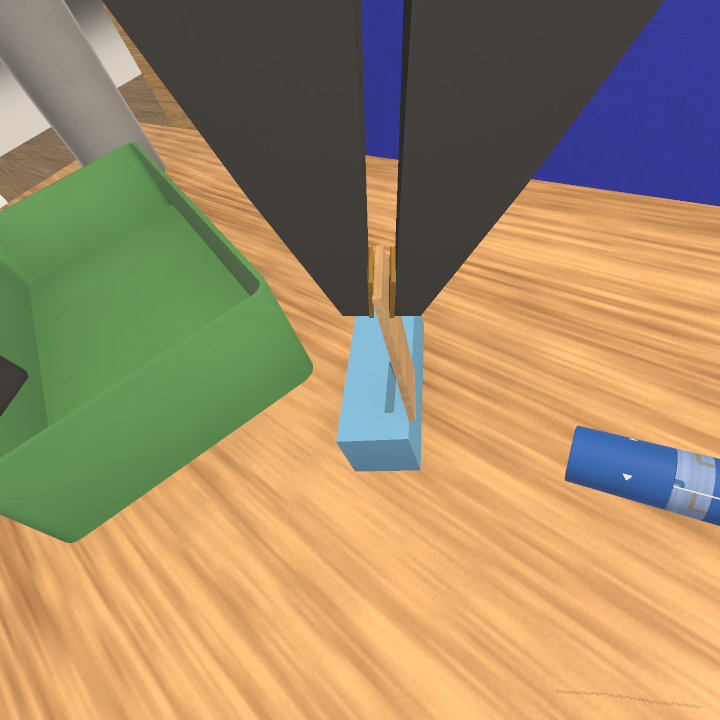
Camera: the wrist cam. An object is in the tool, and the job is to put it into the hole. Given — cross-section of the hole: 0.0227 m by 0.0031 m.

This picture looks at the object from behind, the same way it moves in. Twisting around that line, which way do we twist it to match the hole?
Clockwise.
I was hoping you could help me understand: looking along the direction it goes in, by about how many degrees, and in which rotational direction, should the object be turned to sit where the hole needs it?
3.2° clockwise
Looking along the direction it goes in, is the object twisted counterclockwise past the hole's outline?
Yes.
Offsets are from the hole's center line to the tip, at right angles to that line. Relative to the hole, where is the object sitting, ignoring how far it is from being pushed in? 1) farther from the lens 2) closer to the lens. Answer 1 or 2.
2
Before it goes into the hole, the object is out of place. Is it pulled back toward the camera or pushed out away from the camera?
Pulled back
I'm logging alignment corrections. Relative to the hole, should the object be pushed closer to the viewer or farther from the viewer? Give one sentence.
It should be pushed farther from the viewer.
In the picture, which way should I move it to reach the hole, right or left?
left
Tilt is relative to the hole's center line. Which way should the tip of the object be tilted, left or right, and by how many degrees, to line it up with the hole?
Right, 1.8 degrees
